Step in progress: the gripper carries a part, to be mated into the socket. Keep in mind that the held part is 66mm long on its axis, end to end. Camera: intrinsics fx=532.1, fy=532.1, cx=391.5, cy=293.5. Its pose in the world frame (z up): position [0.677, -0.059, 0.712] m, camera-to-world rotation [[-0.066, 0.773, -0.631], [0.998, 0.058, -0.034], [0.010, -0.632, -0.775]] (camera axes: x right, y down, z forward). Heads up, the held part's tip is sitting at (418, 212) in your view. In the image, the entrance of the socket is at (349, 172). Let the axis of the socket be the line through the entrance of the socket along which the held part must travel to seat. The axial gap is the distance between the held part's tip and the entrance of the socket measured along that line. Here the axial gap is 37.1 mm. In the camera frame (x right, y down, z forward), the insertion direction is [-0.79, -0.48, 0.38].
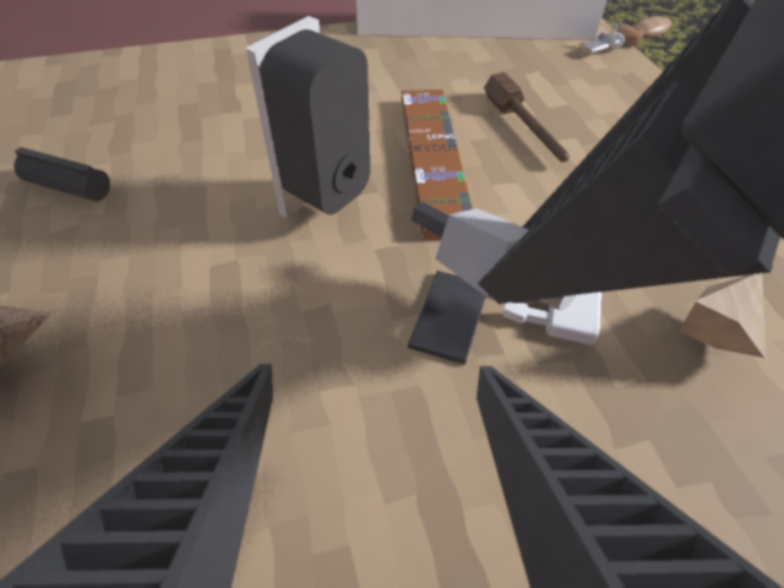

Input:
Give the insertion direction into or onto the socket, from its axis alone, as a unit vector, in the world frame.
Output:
[-0.56, -0.83, 0.00]
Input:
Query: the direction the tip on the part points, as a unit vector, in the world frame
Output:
[-0.63, -0.78, -0.07]
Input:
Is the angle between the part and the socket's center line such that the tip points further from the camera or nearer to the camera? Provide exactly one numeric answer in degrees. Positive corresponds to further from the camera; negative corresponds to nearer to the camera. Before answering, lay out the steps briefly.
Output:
Tip at (418, 212)
30 mm back along its center line: (481, 246)
If it were straight, that would be at (484, 247)
The difference has a component of 2.5 px nearer to the camera
At about 0.79 px/mm, that's 2.5 / 0.79 = 3.2 mm
Its back end leans asin(3.2 / 30) = 6° that way, so its tip points further from the camera
So: +6
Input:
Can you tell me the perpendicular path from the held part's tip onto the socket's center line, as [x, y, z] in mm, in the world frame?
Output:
[-1.9, 1.3, -0.3]
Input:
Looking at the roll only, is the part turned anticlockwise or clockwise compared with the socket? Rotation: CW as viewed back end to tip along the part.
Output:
clockwise
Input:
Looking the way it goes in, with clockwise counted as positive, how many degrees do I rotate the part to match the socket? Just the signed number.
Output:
-25
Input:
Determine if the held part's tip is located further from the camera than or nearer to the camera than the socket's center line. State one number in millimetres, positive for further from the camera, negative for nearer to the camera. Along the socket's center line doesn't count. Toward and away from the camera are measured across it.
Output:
-1.8
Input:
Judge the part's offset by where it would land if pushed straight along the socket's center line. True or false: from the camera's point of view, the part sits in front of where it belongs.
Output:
True
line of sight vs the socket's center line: 57 deg
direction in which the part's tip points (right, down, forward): [-0.73, -0.48, 0.47]
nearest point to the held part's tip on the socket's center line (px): (421, 210)
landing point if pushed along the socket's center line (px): (345, 174)
